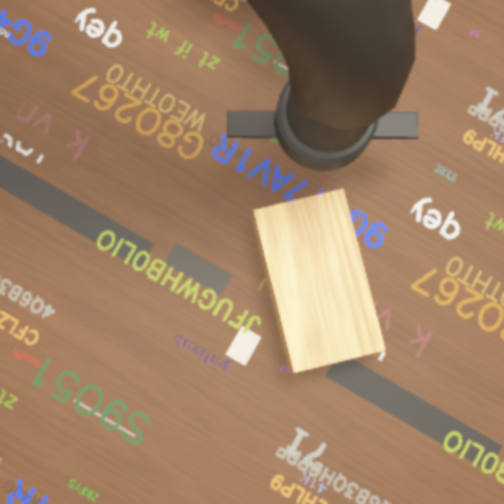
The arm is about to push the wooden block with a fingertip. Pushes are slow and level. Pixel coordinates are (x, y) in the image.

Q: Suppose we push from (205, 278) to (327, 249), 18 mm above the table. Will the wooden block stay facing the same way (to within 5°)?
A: No.
